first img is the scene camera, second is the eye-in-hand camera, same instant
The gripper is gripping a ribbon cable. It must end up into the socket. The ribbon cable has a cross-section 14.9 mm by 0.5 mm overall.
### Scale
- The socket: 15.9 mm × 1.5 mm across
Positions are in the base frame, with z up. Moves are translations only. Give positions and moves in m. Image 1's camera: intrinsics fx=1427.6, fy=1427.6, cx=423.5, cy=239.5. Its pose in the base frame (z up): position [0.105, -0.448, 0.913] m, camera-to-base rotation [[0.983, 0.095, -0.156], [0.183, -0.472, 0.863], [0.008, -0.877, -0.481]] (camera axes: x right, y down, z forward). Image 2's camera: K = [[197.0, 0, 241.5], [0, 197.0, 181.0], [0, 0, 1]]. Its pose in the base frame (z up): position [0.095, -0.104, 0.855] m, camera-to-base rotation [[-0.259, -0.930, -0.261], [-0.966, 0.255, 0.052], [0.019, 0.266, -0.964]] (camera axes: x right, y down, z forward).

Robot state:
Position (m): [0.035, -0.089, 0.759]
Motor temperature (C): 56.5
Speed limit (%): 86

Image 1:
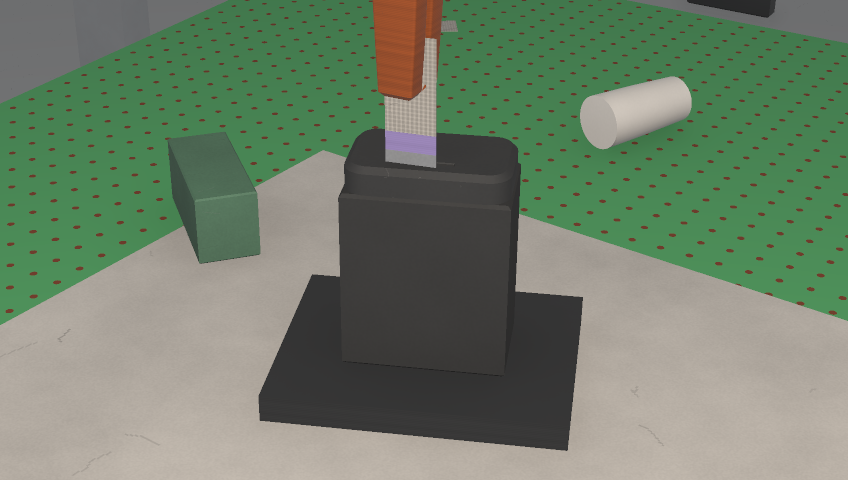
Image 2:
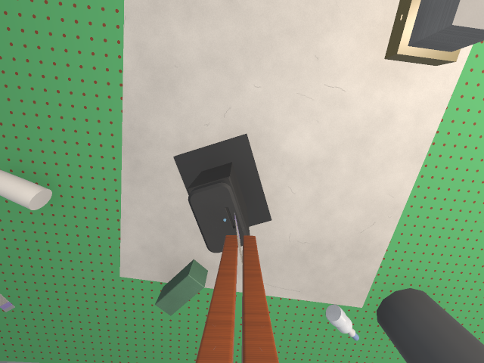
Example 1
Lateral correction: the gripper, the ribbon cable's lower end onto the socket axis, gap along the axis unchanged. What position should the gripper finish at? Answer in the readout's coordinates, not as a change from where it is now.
[0.039, -0.086, 0.759]
